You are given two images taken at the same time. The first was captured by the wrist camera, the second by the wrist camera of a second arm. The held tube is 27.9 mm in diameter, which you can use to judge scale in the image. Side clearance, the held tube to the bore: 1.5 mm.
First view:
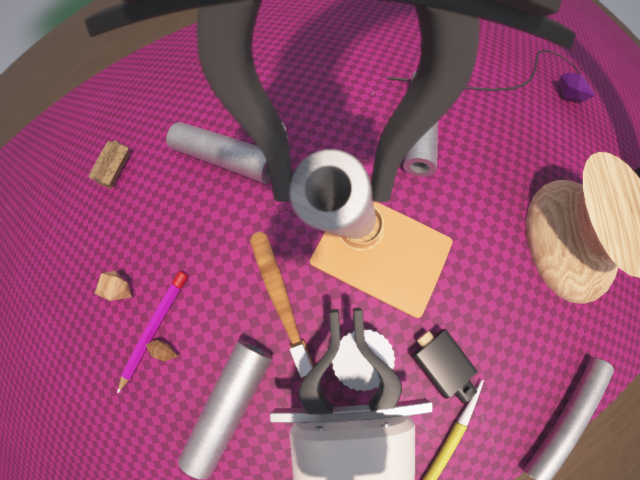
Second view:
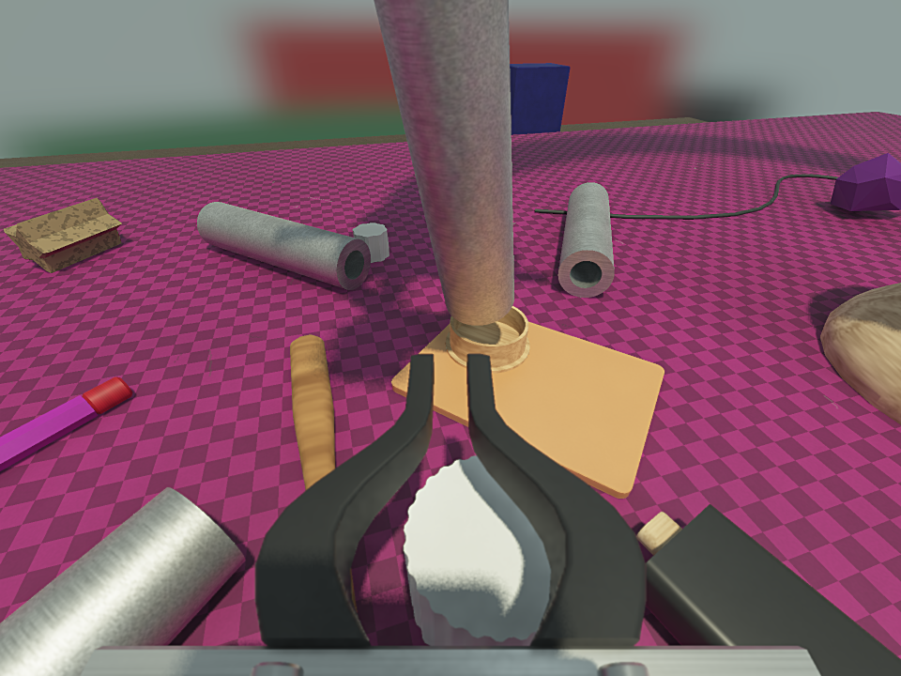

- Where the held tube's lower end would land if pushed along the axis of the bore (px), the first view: (354, 225)
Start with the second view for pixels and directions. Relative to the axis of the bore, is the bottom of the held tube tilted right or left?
Right
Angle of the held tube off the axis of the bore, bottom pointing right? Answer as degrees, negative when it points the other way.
7
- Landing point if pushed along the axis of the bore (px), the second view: (478, 324)
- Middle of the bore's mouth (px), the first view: (361, 222)
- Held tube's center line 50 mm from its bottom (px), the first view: (348, 210)
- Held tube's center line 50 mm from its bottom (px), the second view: (465, 190)
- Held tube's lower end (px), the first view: (355, 218)
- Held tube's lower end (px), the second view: (479, 297)
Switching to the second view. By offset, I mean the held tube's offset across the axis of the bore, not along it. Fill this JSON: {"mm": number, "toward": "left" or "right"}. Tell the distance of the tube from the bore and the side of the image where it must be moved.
{"mm": 4.7, "toward": "right"}
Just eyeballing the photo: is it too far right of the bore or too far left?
It's too far left.
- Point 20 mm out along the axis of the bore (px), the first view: (363, 211)
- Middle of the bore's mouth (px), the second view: (489, 321)
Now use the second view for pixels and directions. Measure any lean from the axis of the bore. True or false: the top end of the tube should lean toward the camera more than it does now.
False
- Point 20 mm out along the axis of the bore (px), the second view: (492, 281)
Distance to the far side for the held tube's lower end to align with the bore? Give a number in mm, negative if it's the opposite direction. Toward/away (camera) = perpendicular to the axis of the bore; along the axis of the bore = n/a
2.7
